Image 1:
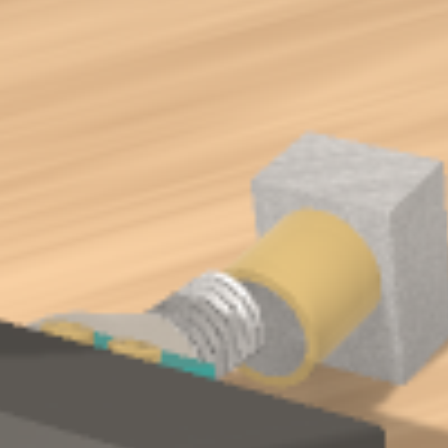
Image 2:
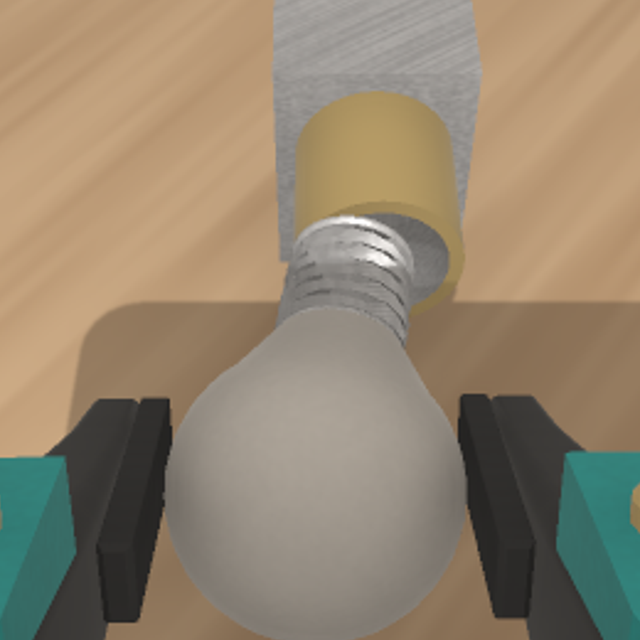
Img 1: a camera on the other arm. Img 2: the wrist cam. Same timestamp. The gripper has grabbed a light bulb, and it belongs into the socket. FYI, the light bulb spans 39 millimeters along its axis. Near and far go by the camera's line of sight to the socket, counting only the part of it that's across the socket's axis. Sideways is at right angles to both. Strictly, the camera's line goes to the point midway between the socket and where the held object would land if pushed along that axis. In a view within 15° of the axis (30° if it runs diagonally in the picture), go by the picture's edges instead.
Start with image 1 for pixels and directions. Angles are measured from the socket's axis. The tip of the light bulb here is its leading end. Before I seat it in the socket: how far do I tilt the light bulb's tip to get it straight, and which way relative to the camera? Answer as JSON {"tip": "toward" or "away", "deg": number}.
{"tip": "away", "deg": 6}
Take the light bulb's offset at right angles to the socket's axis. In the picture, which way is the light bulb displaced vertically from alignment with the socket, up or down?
Up
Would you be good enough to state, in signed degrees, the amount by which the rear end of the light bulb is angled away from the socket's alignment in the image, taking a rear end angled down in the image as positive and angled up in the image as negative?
-6°
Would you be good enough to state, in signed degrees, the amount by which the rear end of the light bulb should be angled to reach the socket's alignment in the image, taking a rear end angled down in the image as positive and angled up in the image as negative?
+6°
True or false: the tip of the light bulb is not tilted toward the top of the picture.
True
